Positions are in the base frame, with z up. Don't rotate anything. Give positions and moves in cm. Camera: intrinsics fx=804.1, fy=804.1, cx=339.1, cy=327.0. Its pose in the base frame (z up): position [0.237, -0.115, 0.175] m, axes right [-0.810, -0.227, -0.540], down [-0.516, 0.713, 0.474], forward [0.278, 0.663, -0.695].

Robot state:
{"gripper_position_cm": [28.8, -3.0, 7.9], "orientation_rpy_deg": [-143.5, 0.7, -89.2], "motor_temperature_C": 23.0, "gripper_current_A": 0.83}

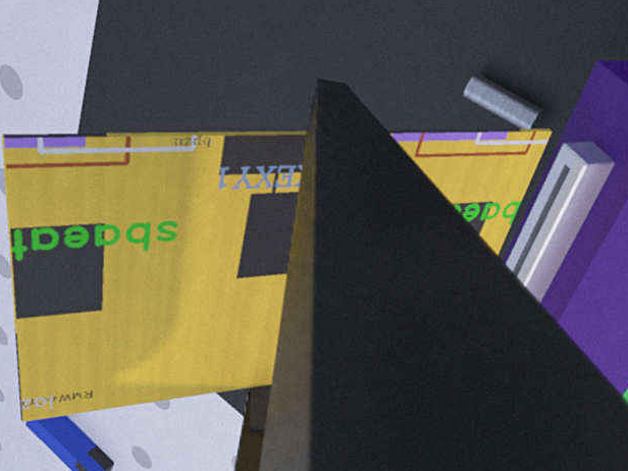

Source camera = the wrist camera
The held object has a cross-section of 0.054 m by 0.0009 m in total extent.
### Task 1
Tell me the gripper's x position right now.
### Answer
28.8

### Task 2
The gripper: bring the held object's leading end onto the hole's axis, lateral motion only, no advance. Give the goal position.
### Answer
[28.7, -2.3, 7.9]

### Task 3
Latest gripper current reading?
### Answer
0.83 A

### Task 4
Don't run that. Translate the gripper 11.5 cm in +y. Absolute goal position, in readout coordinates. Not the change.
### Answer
[28.8, 8.5, 7.9]
